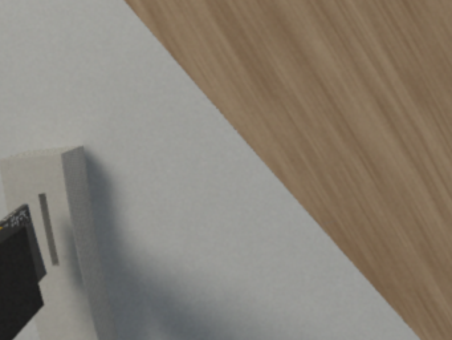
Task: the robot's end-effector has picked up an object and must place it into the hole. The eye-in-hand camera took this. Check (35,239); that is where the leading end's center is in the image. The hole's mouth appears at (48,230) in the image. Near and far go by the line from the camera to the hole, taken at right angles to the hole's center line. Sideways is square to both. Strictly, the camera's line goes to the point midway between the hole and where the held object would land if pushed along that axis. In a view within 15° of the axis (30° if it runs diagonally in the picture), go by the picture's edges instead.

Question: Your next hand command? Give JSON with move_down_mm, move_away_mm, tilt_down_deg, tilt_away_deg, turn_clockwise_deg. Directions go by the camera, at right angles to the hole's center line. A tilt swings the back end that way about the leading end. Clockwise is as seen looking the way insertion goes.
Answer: {"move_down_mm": 0.0, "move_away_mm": 0.0, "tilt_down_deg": -5, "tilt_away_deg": -3, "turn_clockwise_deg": 0}
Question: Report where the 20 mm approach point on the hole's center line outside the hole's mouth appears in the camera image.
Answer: (15,252)
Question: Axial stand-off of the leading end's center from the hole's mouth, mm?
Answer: 9 mm
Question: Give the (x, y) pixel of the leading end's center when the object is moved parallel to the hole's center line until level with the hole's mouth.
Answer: (48,230)
